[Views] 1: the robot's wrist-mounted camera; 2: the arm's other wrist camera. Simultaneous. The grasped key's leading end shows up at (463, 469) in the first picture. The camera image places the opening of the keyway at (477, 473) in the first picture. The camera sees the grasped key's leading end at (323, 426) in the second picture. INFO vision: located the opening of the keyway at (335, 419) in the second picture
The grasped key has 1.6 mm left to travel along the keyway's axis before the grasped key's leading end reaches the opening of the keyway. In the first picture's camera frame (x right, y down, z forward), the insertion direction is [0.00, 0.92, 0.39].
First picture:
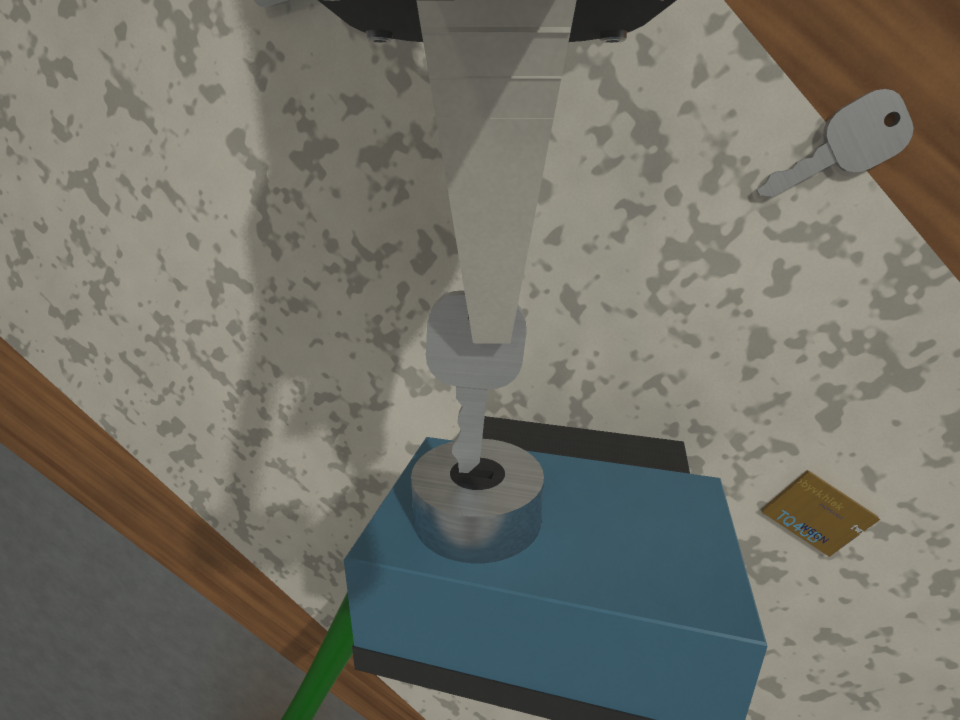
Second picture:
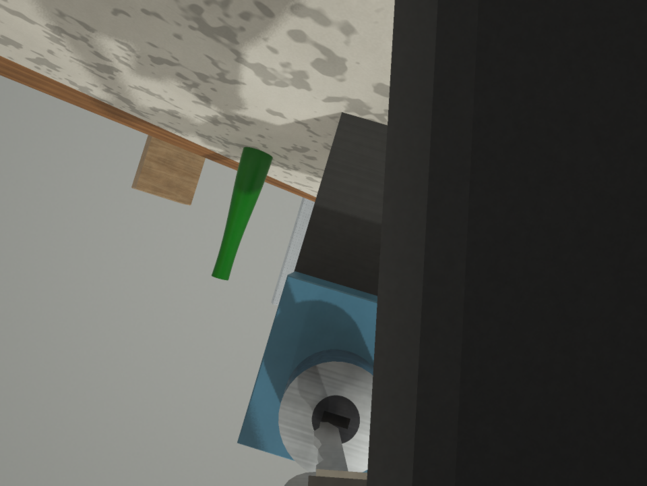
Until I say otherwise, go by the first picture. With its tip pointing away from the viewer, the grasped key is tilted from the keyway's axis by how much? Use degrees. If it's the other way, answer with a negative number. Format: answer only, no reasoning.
+1

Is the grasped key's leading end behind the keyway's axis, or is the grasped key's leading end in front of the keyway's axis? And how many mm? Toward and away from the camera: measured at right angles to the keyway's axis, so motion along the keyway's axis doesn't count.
1.0 mm in front

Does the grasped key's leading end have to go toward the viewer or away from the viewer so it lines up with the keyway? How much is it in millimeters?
1.0 mm away

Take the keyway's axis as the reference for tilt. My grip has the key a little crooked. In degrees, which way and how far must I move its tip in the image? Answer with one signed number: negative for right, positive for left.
-5°

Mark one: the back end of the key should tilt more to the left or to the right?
left

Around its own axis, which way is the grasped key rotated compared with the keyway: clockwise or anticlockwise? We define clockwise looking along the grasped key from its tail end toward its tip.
anticlockwise

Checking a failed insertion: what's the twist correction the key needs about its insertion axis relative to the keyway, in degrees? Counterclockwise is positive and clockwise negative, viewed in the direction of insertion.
-13°

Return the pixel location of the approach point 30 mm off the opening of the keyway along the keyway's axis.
(477, 351)

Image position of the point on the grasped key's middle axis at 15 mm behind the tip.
(469, 411)

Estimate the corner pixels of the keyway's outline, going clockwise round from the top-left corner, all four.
(464, 467), (494, 472), (491, 479), (460, 474)

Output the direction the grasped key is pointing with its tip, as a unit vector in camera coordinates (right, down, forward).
[-0.09, 0.91, 0.40]

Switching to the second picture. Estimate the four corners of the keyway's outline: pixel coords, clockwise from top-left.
(324, 410), (350, 418), (347, 429), (321, 420)

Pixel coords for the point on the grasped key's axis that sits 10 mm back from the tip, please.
(327, 448)

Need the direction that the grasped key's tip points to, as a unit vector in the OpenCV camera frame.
[-0.07, 0.02, 1.00]

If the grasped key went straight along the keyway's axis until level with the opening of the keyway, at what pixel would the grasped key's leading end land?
(323, 423)

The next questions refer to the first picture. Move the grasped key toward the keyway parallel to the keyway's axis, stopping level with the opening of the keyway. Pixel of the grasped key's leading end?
(463, 475)
